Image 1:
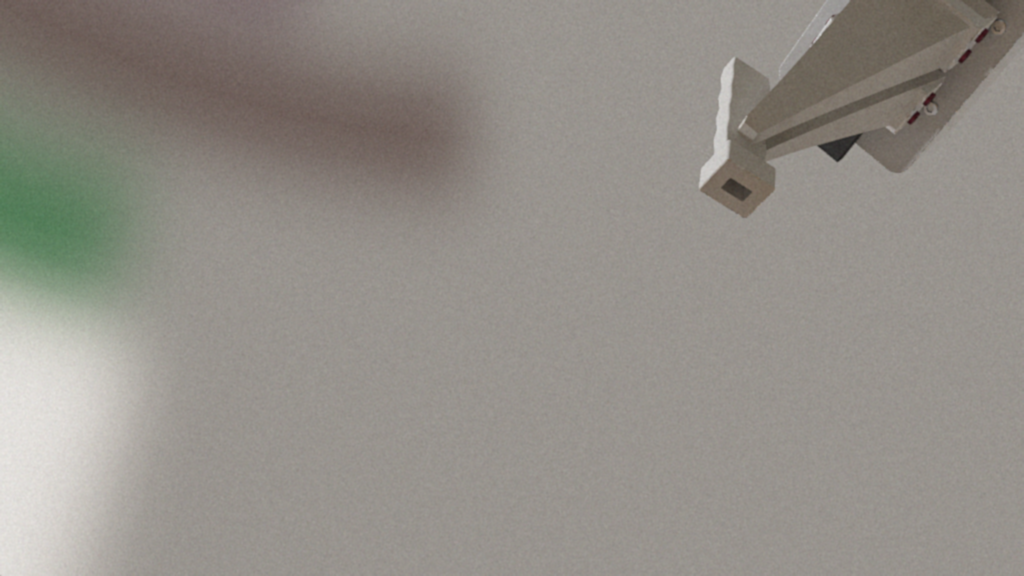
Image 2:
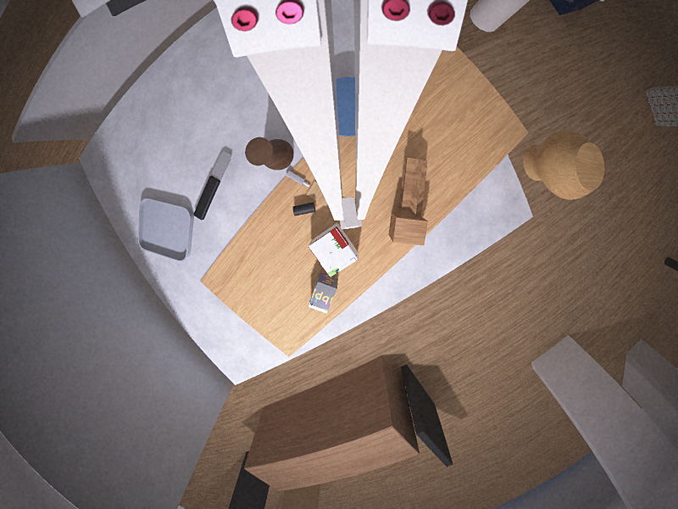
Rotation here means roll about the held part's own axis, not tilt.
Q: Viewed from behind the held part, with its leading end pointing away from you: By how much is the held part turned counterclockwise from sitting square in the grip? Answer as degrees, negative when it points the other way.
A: 7
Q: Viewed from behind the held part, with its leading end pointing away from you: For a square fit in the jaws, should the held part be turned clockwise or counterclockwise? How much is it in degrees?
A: Clockwise, 7 degrees
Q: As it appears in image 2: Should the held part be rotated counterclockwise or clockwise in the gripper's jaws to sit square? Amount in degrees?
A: Clockwise, 7 degrees
